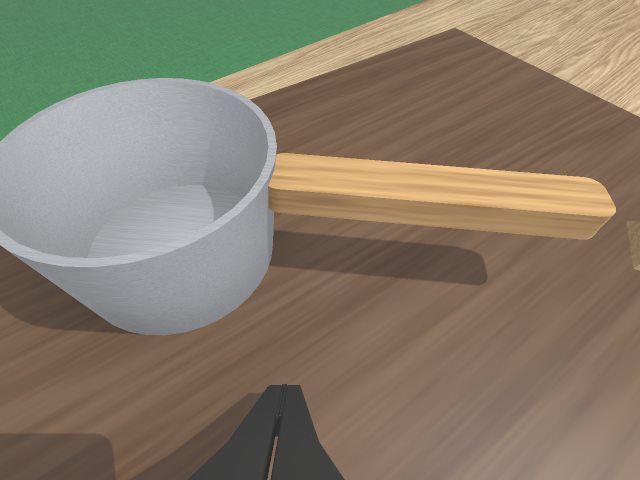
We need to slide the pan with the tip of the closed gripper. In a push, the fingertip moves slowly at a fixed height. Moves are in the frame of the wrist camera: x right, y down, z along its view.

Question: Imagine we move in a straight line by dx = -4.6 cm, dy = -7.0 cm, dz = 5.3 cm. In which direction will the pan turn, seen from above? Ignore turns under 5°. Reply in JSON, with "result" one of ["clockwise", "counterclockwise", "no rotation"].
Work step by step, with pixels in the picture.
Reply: The push goes from [284, 392] to [207, 220].
In the picture, it goes mostly up.
The center of mass is at [185, 216]. Projected to the push's height, it's at [192, 233].
The push's line passes right of the center of mass.
Pushing up, right of the center of mass, turns it counterclockwise.
Answer: {"result": "counterclockwise"}

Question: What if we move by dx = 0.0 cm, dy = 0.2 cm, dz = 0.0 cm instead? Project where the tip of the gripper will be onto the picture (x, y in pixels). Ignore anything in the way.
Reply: [284, 398]

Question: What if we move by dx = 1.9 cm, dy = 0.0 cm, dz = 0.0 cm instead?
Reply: [332, 392]

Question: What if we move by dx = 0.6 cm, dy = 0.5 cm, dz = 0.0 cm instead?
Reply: [300, 406]

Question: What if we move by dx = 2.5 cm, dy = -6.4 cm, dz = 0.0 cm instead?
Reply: [349, 227]

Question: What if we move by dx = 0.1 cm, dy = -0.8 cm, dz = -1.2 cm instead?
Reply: [284, 383]

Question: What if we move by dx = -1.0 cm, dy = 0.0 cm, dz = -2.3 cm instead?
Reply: [246, 422]

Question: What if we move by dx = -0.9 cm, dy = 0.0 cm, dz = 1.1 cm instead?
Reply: [265, 381]
